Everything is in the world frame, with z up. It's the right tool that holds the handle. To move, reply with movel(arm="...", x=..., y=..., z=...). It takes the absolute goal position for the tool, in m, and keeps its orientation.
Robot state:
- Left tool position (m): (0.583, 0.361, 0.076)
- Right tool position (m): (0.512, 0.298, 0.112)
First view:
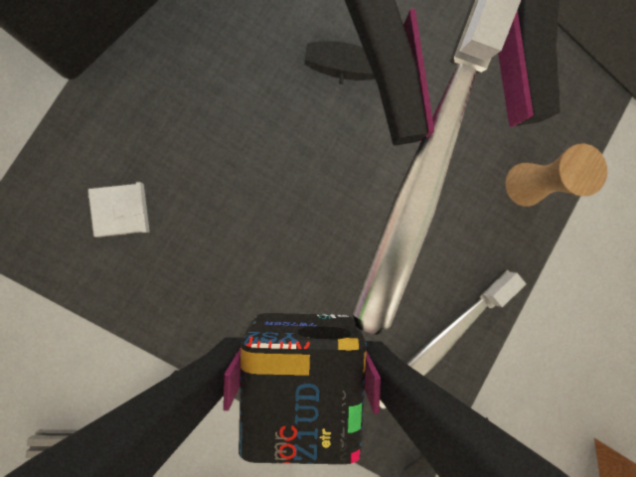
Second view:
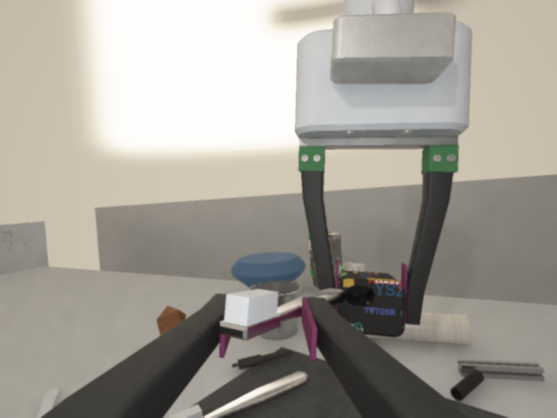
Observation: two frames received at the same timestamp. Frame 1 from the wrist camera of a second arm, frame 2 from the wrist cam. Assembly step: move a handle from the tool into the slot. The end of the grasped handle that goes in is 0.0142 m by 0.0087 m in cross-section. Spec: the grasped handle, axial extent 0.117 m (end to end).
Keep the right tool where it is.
movel(arm="right", x=0.512, y=0.298, z=0.112)
